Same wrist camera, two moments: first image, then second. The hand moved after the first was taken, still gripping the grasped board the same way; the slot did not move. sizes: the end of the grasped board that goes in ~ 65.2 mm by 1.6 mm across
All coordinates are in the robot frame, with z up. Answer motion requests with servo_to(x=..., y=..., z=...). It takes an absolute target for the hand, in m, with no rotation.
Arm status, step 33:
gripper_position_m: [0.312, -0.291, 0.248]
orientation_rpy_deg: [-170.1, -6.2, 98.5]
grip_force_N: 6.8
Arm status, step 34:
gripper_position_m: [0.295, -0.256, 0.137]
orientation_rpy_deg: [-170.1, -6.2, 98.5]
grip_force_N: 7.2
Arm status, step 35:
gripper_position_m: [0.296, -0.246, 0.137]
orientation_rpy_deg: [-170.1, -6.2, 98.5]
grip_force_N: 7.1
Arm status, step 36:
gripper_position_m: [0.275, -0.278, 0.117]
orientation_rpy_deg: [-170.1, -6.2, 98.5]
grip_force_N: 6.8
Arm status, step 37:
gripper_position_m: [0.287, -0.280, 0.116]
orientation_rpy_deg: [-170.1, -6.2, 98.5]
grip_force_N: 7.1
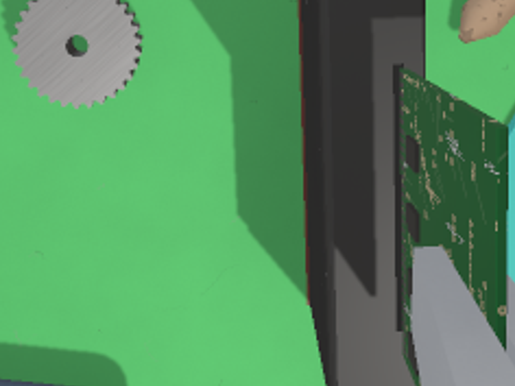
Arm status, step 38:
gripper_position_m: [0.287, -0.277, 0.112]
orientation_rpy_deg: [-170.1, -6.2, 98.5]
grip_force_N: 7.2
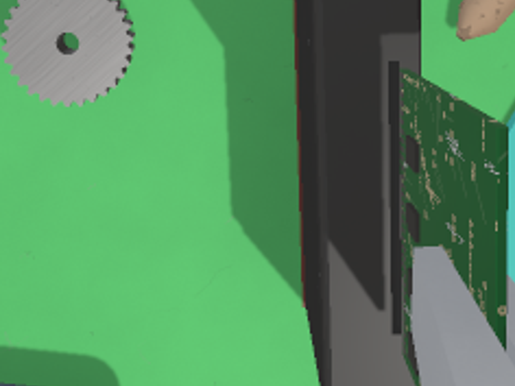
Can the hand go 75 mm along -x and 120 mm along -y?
servo_to(x=0.212, y=-0.397, z=0.112)
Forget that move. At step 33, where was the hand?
[0.312, -0.291, 0.248]
